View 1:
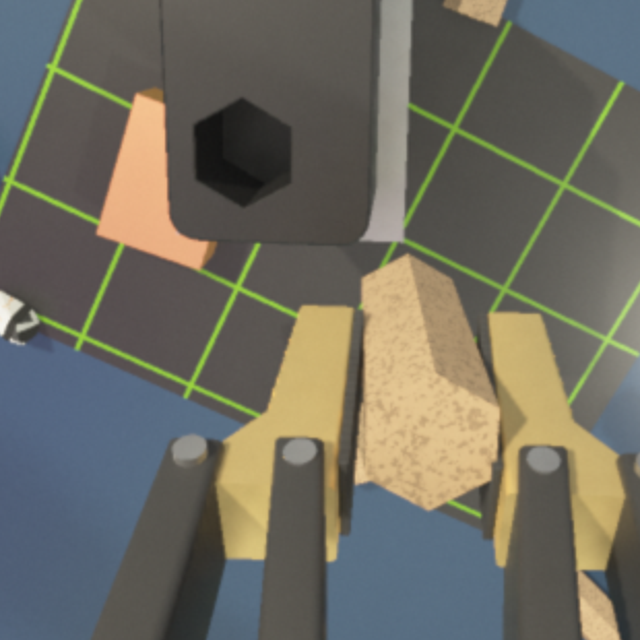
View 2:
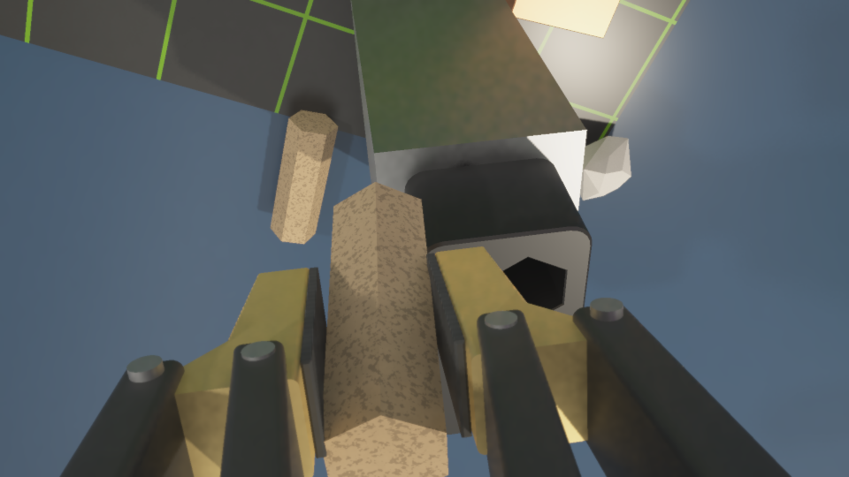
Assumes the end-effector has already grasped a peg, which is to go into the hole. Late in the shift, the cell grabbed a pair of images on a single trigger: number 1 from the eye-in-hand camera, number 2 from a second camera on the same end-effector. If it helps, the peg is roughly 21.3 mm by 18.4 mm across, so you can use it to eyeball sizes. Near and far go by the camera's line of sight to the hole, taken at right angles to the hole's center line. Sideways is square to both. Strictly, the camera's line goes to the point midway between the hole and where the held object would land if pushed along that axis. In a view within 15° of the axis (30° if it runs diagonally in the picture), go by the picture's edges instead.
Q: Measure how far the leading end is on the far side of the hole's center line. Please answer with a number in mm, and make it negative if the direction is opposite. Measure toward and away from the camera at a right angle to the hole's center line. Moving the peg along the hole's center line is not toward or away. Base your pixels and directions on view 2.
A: -35
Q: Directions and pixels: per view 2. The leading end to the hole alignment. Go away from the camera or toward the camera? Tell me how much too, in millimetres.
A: Away, 35 mm
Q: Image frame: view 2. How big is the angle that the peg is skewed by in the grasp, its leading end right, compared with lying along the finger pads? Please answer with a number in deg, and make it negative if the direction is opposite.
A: +4
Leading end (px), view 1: (406, 303)
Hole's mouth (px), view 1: (242, 154)
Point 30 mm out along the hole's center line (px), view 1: (207, 184)
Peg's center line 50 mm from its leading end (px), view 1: (426, 413)
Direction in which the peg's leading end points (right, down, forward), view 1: [-0.07, -0.27, 0.96]
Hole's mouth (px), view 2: (526, 292)
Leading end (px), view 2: (379, 222)
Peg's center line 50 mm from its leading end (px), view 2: (385, 410)
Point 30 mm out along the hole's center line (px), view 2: (559, 386)
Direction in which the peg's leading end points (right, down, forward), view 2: [-0.07, -0.62, 0.78]
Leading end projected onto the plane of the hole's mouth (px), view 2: (378, 213)
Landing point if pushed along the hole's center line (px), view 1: (406, 297)
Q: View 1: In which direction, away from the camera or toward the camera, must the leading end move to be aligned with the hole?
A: Toward
